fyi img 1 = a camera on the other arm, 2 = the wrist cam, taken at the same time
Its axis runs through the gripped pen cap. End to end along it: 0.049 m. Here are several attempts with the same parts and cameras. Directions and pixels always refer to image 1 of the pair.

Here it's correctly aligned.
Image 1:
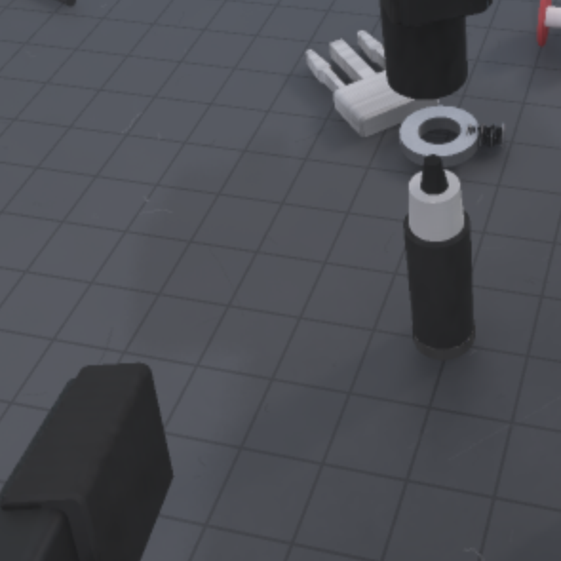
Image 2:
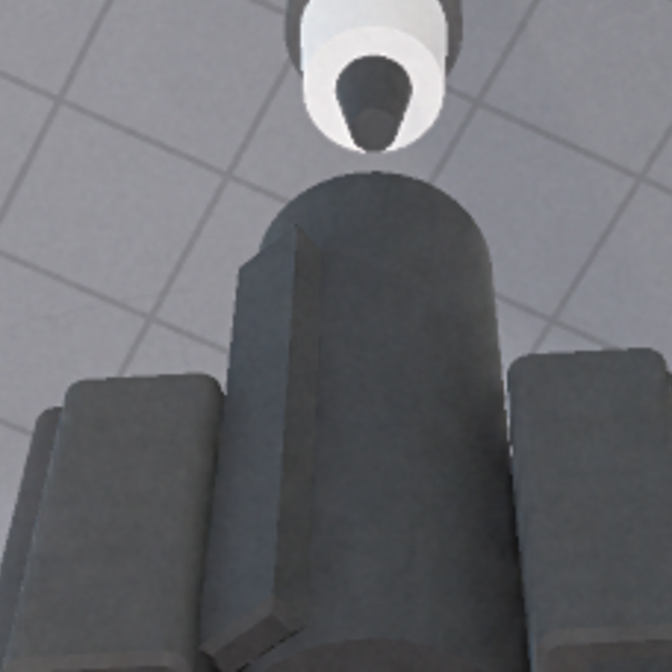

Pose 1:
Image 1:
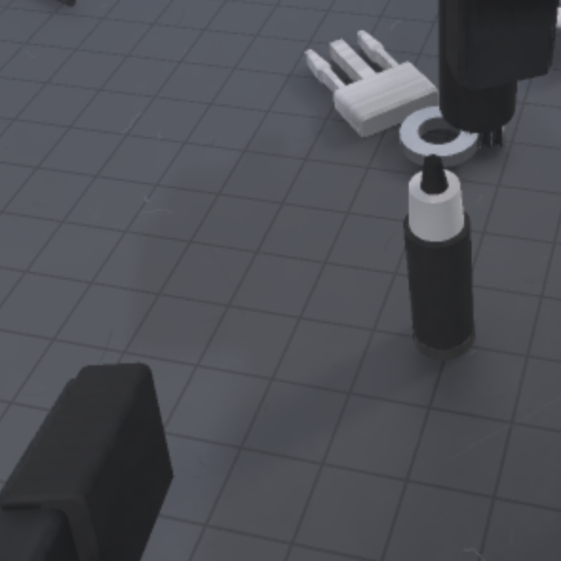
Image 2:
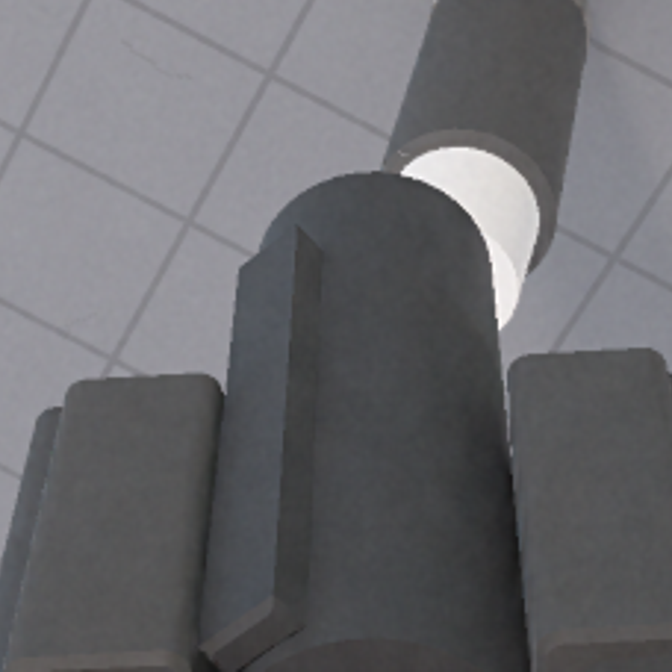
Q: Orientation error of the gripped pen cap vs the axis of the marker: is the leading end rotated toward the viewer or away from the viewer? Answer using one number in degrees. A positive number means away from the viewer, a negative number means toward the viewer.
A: +9
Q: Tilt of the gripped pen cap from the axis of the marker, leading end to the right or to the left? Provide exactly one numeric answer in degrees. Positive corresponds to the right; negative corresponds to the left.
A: -2
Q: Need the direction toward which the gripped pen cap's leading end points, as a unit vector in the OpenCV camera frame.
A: [-0.01, 0.65, 0.76]

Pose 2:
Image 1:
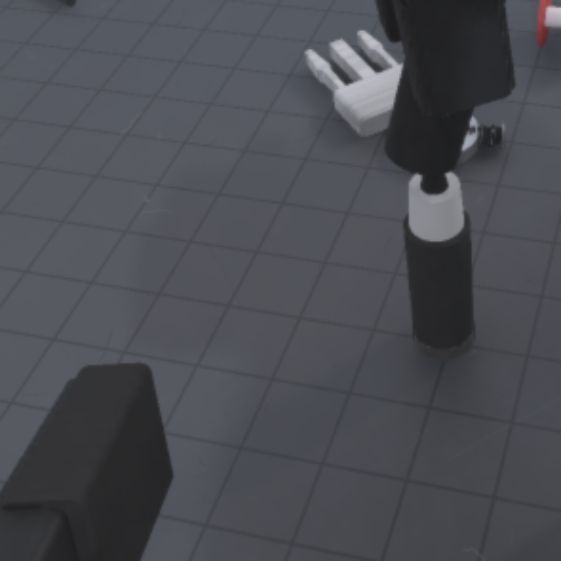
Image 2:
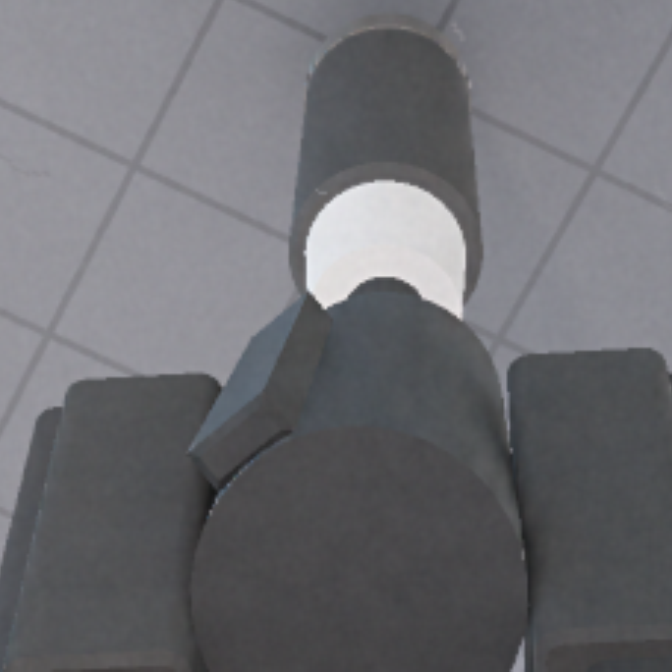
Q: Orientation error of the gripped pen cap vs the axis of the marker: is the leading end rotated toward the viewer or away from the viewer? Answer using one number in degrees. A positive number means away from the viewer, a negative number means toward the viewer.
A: -4
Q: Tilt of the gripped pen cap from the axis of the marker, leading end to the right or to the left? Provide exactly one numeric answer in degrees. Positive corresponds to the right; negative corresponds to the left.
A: -16
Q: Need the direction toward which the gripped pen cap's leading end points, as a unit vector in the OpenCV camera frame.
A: [-0.23, 0.79, 0.57]

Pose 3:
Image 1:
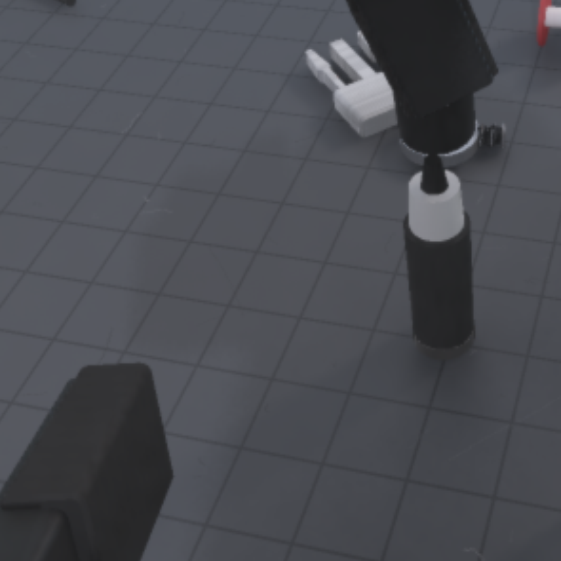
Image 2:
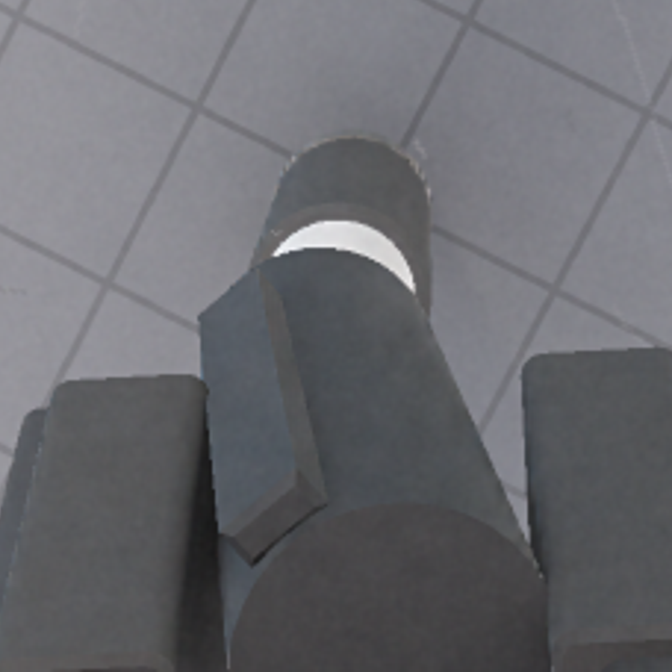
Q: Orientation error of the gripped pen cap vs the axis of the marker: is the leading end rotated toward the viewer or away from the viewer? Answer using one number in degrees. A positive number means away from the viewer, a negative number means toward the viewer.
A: +8
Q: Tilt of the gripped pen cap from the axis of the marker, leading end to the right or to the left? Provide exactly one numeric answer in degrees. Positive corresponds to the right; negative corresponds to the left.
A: +2
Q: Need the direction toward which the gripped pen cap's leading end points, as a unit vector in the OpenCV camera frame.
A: [0.06, 0.66, 0.75]
